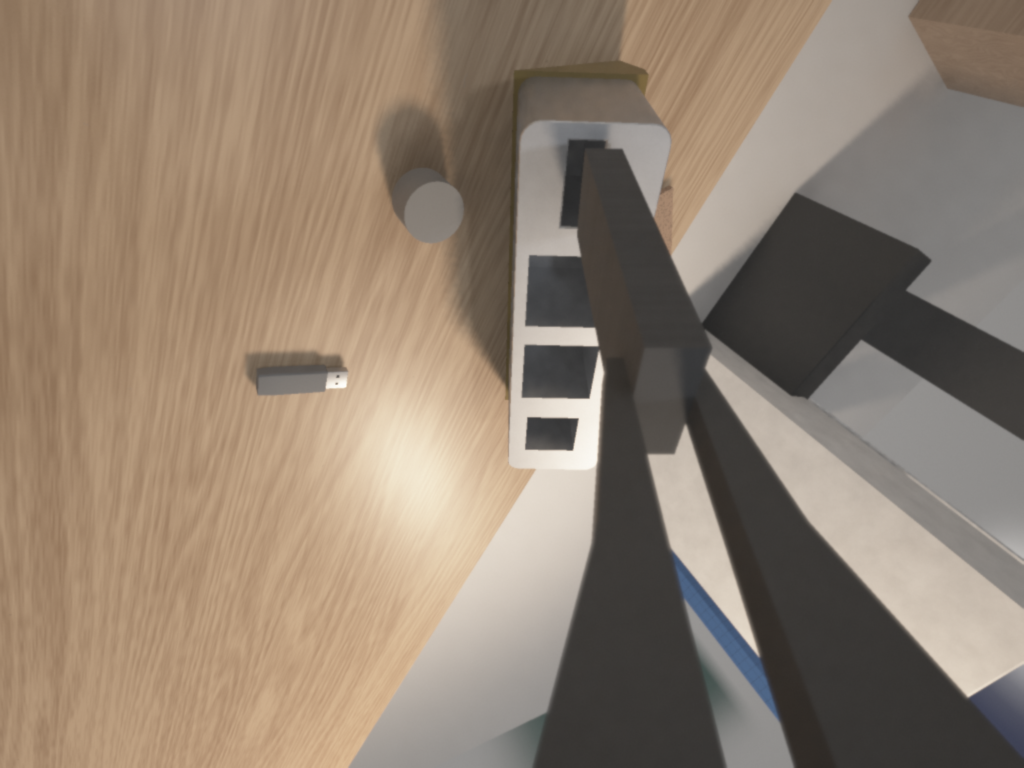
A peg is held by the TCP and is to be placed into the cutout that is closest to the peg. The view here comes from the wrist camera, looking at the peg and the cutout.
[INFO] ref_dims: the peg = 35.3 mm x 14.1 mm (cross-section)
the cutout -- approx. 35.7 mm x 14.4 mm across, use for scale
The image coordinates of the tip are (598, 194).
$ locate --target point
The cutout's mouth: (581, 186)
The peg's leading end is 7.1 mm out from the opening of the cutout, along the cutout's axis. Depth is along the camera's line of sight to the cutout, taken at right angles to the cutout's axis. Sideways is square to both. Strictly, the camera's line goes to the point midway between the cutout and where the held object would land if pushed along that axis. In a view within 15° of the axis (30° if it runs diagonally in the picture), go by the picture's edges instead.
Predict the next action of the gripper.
Shift the peg 5.4 mm left and 2.2 mm to the near side. Then push it straight in.

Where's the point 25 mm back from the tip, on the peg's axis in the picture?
(606, 223)

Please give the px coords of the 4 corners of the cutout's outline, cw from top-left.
(569, 140), (606, 141), (593, 228), (560, 227)

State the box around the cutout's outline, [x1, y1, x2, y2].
[560, 140, 606, 228]

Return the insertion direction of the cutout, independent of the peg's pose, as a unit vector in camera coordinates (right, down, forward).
[0.00, -0.69, 0.72]

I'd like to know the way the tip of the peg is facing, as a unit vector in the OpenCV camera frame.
[0.00, -0.69, 0.72]

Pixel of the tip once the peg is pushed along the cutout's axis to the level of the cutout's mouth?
(596, 187)

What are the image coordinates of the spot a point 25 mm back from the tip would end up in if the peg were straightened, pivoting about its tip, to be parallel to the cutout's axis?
(606, 223)
